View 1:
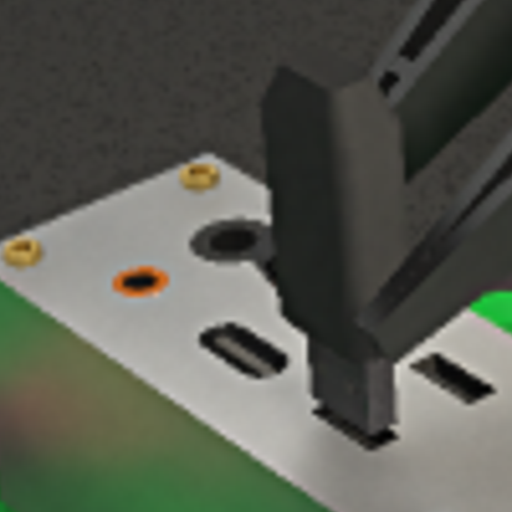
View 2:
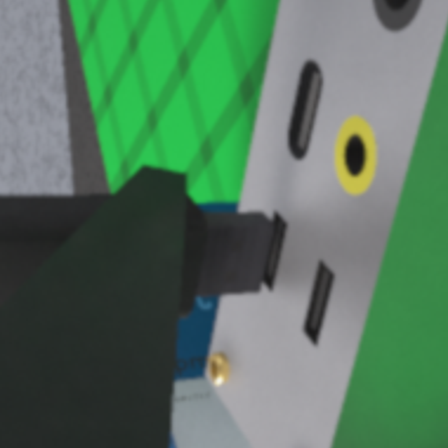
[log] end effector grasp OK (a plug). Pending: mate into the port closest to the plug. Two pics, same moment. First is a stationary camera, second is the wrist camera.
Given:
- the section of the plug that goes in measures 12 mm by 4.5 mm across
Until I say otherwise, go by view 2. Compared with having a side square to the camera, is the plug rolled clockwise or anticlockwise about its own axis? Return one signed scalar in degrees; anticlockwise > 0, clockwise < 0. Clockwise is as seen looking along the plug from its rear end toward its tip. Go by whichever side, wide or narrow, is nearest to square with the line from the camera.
-31
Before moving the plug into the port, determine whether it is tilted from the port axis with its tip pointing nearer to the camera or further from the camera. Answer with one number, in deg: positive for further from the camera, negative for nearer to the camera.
0
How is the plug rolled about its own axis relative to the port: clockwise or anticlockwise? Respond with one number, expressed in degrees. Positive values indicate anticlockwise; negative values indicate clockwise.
0
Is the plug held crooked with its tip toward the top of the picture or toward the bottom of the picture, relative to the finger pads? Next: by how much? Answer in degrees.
0°
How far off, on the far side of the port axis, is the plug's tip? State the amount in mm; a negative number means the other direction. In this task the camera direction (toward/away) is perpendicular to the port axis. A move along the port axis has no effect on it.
-0.1
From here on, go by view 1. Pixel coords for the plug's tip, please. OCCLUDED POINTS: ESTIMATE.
[354, 410]
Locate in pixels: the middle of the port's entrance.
[355, 423]
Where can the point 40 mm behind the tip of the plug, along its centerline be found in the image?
[330, 124]
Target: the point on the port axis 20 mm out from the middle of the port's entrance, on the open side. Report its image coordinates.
[343, 284]
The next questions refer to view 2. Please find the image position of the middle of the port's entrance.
[273, 251]
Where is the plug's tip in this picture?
[262, 252]
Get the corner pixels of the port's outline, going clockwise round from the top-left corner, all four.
[274, 208], [287, 223], [272, 293], [259, 278]
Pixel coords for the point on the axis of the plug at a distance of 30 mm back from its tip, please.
[66, 261]
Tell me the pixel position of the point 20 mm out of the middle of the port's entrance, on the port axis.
[149, 257]
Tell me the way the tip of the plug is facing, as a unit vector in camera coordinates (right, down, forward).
[0.86, -0.05, 0.51]
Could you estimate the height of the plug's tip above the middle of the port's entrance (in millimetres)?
1.9 mm
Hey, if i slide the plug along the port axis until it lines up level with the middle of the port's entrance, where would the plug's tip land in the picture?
[273, 251]
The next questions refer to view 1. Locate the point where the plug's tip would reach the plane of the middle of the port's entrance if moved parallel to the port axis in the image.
[355, 423]
